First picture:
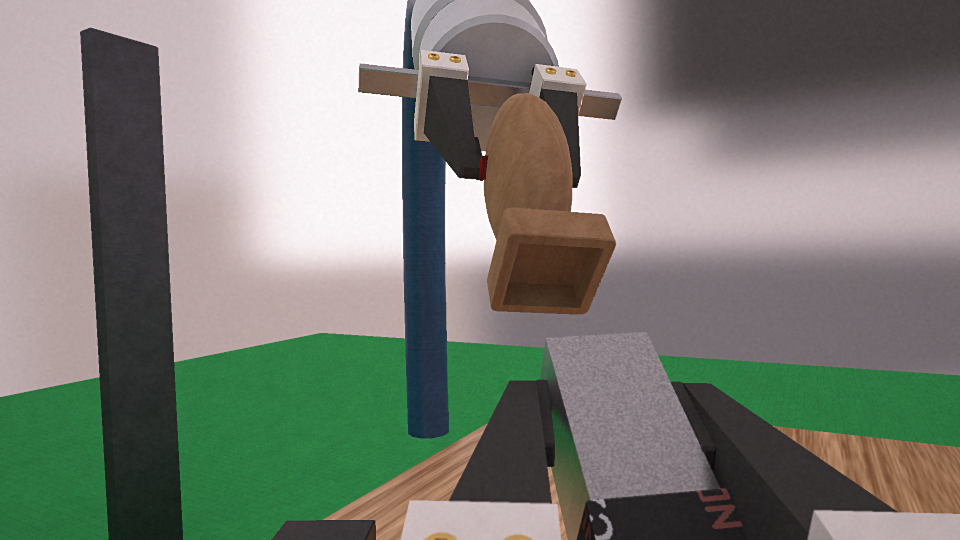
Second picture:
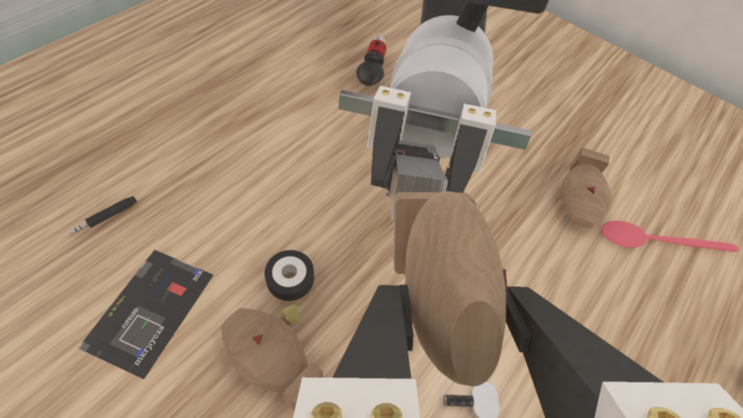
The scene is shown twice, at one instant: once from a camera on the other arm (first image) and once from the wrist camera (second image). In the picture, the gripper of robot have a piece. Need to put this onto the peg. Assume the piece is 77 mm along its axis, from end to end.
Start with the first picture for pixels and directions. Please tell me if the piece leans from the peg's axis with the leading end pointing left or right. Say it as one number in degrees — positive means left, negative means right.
2
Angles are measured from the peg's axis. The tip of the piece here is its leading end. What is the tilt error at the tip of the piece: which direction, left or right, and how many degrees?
Left, 2°
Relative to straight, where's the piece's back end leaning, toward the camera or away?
It's leaning toward the camera.
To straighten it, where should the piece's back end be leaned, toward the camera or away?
It should be leaned away from the camera.
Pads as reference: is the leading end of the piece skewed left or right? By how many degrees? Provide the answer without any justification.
0°
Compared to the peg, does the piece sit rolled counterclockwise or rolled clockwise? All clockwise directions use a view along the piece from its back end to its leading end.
counterclockwise
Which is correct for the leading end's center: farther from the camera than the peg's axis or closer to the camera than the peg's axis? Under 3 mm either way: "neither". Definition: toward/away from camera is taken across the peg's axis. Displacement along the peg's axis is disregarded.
neither
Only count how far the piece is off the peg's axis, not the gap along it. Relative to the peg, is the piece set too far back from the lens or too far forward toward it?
Too far forward toward the lens, 1.0 mm.
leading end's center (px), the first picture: [551, 277]
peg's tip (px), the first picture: [589, 370]
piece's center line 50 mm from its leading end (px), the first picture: [521, 166]
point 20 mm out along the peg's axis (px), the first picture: [568, 307]
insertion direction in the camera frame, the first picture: [0.11, 0.62, -0.78]
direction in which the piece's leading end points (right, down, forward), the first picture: [0.10, 0.69, -0.72]
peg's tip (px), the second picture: [418, 200]
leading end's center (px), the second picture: [431, 228]
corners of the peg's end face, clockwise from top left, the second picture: [398, 174], [447, 180], [438, 226], [391, 220]
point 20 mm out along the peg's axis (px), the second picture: [423, 217]
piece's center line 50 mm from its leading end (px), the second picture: [453, 286]
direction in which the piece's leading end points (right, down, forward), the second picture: [0.01, -0.26, 0.97]
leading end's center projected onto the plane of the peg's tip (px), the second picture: [423, 200]
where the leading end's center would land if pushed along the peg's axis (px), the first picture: [581, 369]
